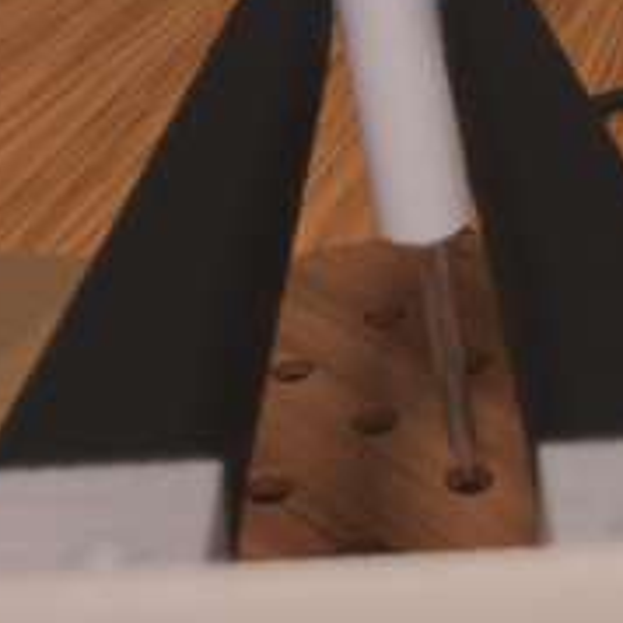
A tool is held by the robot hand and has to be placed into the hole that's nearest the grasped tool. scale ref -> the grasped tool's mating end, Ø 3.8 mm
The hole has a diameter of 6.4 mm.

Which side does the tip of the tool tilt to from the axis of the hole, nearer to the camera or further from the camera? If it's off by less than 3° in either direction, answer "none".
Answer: none
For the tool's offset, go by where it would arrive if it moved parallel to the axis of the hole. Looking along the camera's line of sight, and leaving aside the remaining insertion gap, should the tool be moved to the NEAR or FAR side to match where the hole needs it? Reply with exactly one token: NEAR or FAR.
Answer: FAR
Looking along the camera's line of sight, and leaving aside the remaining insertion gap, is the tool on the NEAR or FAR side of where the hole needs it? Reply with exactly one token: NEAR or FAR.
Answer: NEAR
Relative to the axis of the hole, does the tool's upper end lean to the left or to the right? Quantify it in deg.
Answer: 5° left
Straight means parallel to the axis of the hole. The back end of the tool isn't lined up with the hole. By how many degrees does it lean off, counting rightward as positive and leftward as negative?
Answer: -5°
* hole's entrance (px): [469, 477]
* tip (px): [468, 476]
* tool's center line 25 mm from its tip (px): [441, 316]
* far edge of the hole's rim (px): [468, 461]
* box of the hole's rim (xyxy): [445, 461, 492, 493]
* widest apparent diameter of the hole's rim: 48 px
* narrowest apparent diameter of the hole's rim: 31 px
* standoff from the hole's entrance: 3.0 mm
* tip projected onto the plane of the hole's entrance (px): [470, 495]
